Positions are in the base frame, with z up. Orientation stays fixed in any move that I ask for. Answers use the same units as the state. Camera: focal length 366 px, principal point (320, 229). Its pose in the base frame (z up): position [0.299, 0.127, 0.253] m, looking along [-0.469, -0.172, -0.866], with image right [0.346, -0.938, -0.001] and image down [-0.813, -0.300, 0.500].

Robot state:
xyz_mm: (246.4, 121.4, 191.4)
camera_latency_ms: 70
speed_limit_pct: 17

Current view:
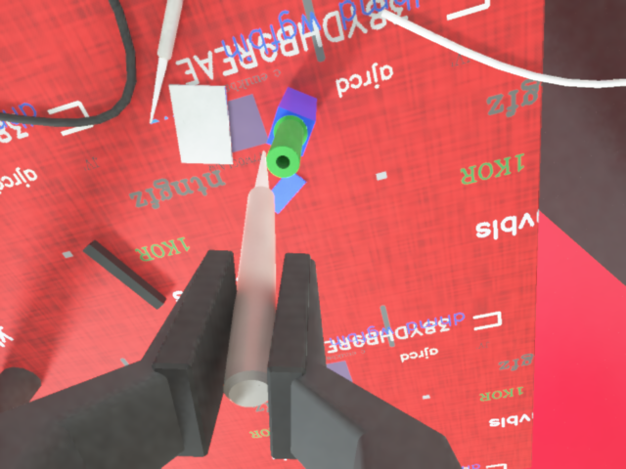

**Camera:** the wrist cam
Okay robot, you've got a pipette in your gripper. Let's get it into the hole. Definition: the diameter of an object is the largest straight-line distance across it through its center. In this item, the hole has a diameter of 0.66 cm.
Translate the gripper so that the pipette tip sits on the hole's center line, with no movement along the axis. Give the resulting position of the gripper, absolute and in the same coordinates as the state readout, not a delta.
(244.7, 111.9, 191.4)
